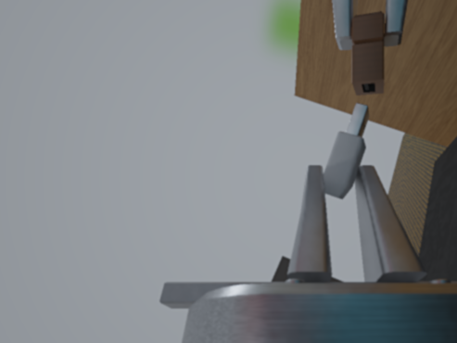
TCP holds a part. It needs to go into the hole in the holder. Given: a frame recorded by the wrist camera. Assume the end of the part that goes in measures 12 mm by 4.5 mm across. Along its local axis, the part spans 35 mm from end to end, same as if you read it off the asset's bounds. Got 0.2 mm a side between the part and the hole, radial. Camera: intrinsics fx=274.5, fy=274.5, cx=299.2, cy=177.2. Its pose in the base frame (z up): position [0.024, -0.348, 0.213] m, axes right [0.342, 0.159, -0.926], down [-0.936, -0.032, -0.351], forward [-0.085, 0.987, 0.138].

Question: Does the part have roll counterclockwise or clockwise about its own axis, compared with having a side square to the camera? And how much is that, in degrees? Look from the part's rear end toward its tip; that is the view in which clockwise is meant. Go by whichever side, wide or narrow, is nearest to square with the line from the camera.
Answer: 10.4° counterclockwise
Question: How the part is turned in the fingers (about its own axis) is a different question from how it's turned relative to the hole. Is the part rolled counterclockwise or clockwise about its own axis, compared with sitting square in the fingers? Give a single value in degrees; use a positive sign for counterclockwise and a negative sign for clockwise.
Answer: 18.5
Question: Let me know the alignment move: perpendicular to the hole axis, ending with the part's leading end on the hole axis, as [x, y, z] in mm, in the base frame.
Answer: [0.7, -0.2, -1.9]
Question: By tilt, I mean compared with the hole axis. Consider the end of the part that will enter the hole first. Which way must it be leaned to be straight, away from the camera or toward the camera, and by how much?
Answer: Toward the camera, 7.1°
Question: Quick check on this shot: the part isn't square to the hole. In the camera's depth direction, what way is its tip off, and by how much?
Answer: Away from the camera, 7.1°
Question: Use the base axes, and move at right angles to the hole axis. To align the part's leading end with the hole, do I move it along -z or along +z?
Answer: -z
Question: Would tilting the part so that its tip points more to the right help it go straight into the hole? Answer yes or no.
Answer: no
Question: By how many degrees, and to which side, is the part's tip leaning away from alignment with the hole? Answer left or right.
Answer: 18.4 degrees, right
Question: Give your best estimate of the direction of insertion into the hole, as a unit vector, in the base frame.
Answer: [0.94, 0.00, 0.35]
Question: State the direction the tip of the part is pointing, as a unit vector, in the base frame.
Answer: [1.00, 0.09, 0.03]
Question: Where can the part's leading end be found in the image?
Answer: [363, 109]
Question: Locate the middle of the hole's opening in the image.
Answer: [368, 88]
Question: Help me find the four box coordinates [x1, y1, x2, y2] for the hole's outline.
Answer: [361, 82, 375, 93]
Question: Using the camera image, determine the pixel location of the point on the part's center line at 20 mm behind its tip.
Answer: [346, 158]
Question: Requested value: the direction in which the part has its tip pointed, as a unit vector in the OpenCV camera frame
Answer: [0.33, -0.94, 0.01]
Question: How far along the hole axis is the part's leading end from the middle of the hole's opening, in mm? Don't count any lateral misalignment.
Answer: 8.0 mm
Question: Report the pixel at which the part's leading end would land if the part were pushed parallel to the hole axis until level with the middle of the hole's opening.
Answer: [363, 88]
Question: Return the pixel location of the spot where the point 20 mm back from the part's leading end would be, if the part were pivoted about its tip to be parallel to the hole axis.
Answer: [363, 161]
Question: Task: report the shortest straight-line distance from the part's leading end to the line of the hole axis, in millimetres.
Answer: 2.0
